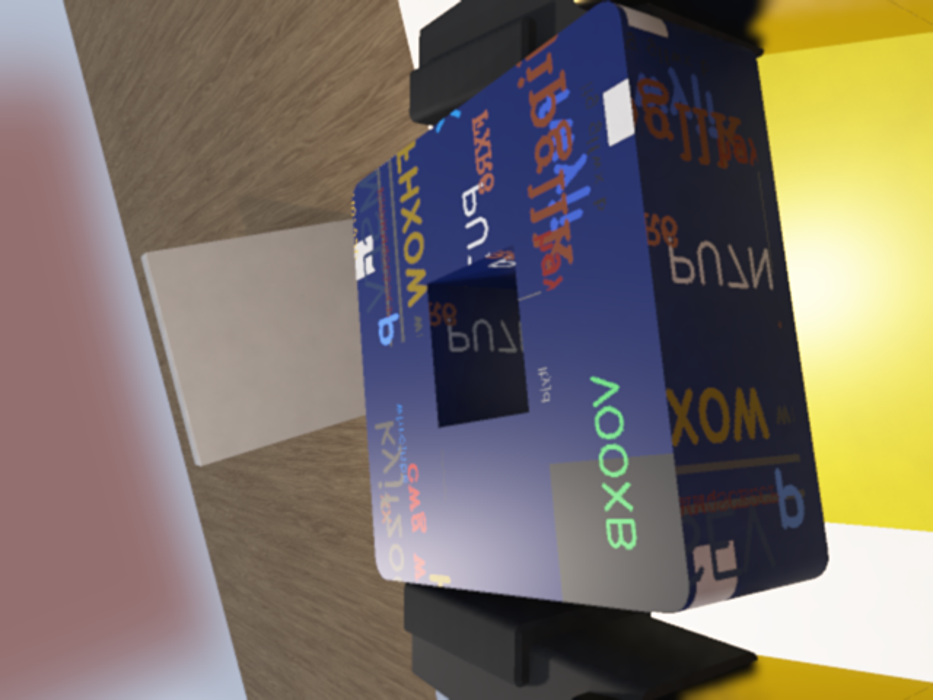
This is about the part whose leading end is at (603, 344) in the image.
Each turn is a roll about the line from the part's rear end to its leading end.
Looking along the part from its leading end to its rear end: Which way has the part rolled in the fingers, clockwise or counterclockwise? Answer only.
clockwise
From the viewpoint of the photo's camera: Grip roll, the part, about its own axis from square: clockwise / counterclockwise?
counterclockwise
